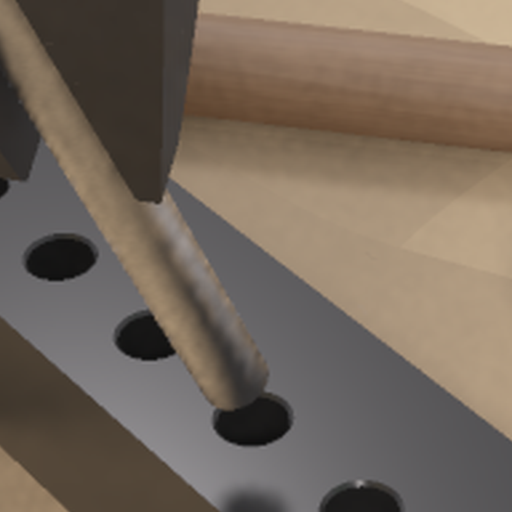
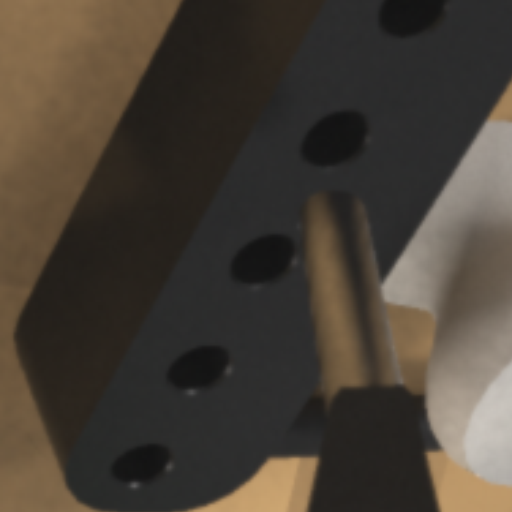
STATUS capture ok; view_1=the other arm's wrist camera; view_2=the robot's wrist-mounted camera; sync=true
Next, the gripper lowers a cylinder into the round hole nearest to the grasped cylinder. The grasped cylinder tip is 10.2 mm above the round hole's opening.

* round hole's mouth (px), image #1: (252, 418)
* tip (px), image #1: (235, 379)
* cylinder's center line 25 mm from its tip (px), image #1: (151, 239)
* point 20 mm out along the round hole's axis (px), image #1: (242, 275)
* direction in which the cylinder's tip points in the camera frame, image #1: [0.28, 0.54, 0.79]
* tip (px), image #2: (332, 217)
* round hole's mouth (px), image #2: (336, 141)
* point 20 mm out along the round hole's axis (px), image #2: (417, 259)
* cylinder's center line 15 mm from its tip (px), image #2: (347, 306)
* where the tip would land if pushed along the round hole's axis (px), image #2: (294, 158)
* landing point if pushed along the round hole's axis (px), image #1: (241, 451)

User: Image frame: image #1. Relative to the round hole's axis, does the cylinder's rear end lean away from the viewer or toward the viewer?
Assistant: toward

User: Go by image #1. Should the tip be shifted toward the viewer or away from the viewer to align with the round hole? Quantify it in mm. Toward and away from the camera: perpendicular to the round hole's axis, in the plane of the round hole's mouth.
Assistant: 4.9 mm away

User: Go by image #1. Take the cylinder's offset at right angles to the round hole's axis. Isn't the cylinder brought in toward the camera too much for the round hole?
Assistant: Yes

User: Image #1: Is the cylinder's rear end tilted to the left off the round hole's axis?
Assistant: yes

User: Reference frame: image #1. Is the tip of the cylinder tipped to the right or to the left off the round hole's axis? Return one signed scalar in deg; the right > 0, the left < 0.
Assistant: 16
